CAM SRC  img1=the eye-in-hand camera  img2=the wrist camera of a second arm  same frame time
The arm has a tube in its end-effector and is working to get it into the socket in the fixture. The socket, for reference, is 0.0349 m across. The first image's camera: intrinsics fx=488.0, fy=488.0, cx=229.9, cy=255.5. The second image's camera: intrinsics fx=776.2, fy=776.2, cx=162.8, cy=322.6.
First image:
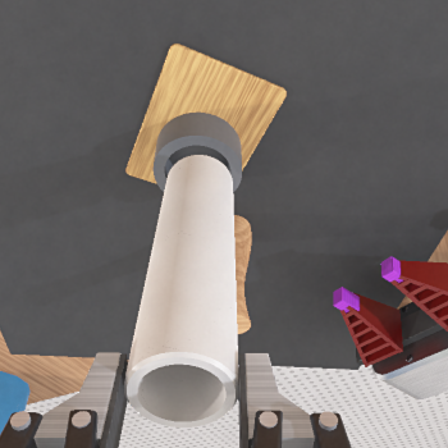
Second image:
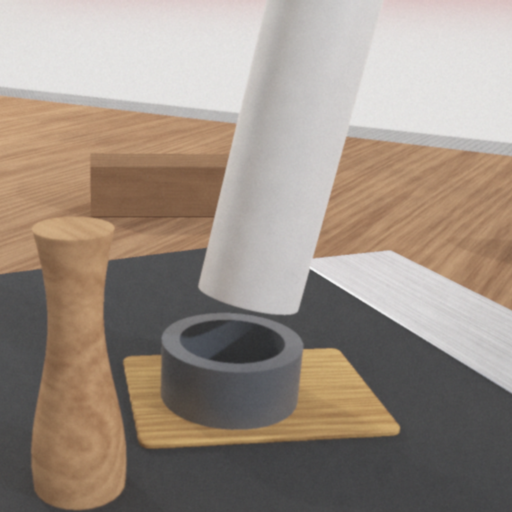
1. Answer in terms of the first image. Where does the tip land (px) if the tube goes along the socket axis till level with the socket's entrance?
[200, 166]
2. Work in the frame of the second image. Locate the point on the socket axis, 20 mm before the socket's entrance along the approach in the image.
[235, 283]
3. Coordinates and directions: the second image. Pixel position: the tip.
[248, 297]
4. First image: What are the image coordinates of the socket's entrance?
[197, 172]
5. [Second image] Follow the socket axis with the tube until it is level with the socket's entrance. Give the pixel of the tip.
[245, 339]
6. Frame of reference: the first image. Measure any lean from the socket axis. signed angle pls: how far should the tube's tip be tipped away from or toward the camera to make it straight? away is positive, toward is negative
-13°
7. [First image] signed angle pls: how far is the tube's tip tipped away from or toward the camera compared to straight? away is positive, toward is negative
+13°
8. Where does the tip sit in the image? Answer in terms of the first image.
[199, 185]
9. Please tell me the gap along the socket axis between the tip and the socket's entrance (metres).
0.015 m
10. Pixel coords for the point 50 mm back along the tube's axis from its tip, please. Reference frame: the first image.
[194, 242]
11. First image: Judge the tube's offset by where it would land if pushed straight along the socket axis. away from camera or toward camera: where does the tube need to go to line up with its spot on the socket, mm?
away from camera, 4 mm
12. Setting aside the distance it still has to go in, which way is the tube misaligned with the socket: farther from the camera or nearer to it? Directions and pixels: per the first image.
Nearer
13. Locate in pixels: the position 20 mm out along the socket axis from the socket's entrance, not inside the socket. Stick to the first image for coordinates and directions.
[196, 198]
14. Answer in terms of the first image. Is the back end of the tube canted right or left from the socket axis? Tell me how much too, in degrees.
Left, 1 degree
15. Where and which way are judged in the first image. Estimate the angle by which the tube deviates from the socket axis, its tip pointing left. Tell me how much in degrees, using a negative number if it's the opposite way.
-1
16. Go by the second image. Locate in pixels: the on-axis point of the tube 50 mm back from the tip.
[287, 142]
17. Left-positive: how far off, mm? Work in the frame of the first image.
-1 mm
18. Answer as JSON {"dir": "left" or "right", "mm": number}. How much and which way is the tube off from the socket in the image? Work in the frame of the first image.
{"dir": "right", "mm": 1}
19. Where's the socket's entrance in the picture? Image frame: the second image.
[232, 340]
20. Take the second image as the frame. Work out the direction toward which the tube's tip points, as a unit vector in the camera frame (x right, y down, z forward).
[-0.21, 0.94, 0.27]
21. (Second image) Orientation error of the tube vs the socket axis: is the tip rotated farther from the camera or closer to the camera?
Closer
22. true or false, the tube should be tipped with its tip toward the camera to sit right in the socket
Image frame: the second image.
false
